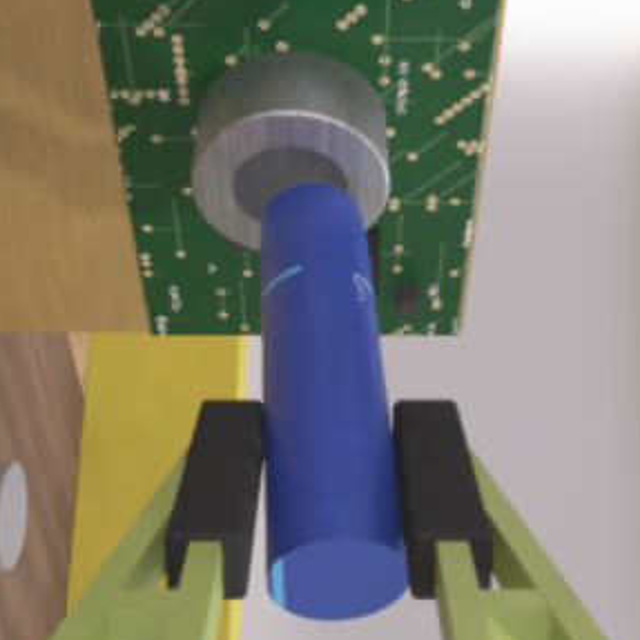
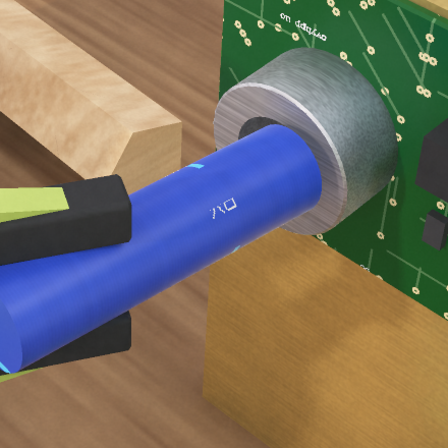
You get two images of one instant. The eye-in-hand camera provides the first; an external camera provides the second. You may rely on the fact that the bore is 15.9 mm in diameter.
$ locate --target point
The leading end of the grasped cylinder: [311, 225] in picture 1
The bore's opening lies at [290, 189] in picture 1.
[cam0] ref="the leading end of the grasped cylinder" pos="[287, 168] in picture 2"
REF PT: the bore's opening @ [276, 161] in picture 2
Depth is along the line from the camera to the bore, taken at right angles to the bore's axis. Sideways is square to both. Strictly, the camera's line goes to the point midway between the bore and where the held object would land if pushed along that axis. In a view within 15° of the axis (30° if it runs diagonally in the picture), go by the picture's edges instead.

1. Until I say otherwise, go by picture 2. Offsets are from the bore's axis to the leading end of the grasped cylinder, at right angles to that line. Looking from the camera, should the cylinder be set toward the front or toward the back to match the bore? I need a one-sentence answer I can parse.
It should be set toward the back.
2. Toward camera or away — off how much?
4.8 mm toward the camera.
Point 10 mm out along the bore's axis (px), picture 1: [288, 242]
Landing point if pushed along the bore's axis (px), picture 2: [298, 160]
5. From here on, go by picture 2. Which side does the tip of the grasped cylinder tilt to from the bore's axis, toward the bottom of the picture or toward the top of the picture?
Down
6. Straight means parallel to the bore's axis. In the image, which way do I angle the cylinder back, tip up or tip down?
Tip up
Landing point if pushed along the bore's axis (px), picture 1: [311, 211]
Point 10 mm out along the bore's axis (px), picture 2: [234, 192]
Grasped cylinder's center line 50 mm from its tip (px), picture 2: [24, 306]
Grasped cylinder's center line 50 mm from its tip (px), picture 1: [335, 532]
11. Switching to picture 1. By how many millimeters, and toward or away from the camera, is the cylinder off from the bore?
4.1 mm away from the camera.
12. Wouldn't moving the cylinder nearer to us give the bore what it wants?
Yes
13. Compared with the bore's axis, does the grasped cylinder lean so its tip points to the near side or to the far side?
Far side
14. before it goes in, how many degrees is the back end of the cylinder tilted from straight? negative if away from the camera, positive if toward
+6°
